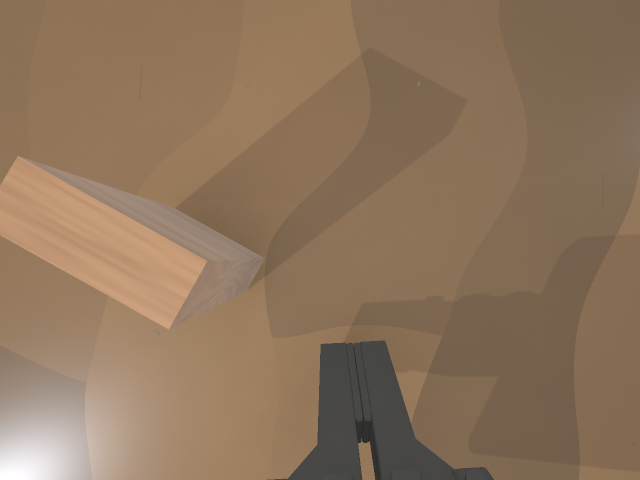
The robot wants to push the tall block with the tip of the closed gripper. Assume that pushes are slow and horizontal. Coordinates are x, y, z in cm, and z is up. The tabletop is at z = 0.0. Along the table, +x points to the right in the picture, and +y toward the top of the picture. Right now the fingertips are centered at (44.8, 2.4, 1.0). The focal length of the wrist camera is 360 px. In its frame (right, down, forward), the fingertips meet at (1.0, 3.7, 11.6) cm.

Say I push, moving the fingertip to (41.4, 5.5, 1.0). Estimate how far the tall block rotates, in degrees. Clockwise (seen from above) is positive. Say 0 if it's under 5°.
-11

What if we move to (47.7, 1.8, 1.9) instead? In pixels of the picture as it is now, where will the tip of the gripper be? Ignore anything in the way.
(455, 384)

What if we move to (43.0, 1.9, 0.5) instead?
(298, 367)
